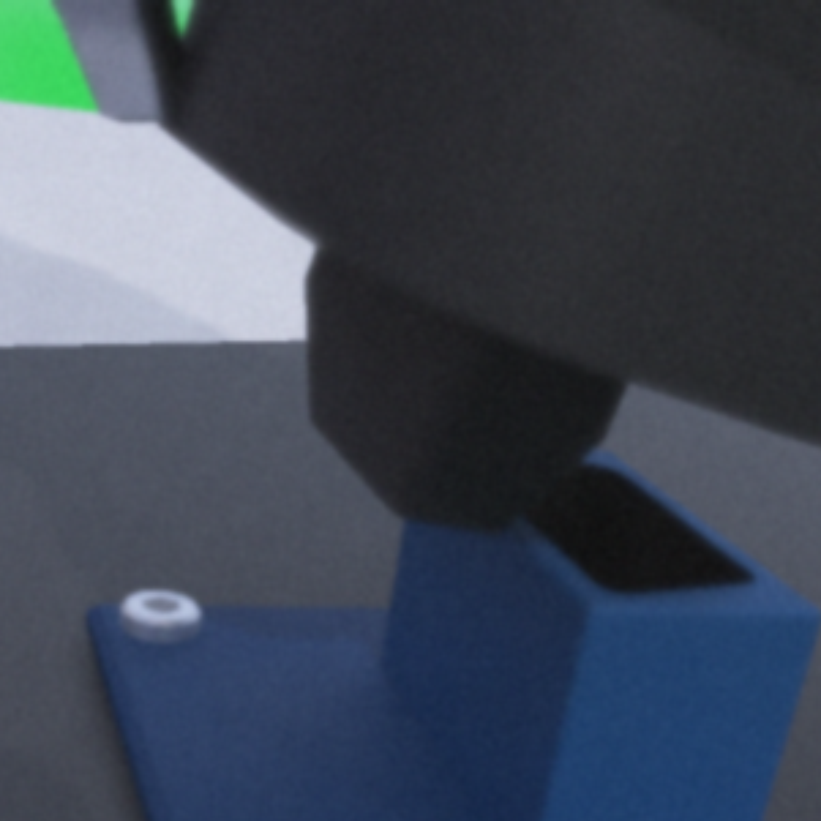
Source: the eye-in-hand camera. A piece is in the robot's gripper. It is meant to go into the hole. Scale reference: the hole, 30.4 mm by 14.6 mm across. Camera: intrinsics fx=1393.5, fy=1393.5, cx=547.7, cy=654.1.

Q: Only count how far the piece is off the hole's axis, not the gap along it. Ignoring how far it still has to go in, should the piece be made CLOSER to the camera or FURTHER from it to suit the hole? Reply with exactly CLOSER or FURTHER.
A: FURTHER
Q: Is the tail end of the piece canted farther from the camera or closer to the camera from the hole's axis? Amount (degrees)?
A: Farther, 5°
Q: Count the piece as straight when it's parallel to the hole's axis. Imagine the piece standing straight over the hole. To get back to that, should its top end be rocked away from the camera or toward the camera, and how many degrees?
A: Toward the camera, 5 degrees.
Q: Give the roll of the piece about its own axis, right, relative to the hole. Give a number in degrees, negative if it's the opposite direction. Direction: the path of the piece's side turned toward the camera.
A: 3
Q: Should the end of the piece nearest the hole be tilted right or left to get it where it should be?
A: right
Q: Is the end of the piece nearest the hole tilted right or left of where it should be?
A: left
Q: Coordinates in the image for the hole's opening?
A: [602, 515]
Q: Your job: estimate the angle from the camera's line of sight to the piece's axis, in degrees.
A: 77°
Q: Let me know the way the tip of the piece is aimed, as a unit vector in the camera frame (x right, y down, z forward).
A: [-0.38, 0.87, 0.31]
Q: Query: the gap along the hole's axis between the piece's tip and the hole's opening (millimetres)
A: 1 mm
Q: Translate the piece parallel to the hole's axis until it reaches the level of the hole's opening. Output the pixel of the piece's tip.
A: [403, 495]
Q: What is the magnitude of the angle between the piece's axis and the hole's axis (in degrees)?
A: 12°
